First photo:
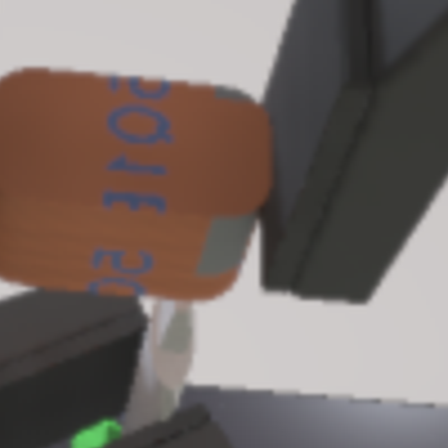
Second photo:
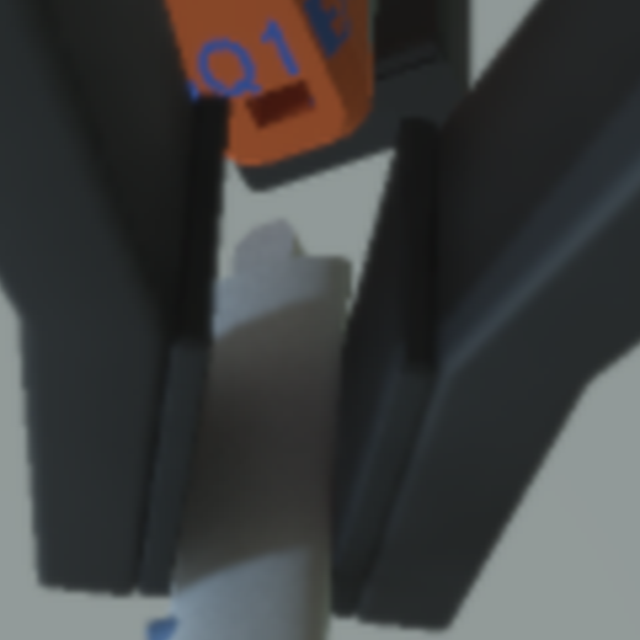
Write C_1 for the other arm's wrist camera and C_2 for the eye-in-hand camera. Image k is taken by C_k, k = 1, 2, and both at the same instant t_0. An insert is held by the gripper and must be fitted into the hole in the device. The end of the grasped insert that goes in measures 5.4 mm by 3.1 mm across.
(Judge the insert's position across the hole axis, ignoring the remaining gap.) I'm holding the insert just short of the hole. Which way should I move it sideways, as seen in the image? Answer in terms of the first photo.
Left.
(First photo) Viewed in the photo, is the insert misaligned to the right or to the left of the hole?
Right
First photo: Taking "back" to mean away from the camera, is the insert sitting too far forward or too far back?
too far back
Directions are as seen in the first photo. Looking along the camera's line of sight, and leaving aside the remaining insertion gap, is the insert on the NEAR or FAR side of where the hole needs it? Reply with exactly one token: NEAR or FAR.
FAR
